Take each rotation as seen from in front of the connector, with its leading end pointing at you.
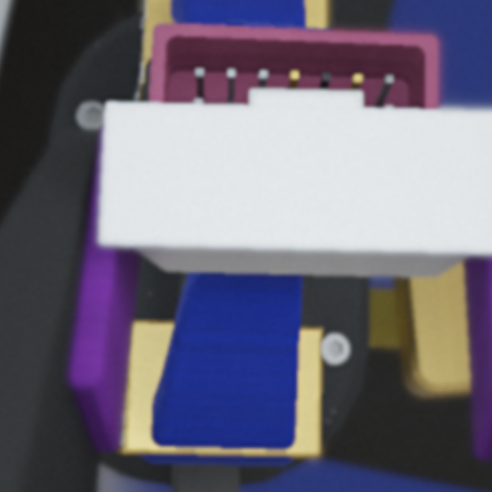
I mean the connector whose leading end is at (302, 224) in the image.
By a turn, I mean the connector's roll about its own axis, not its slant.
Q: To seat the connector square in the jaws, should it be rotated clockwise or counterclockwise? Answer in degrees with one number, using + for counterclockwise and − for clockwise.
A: 0
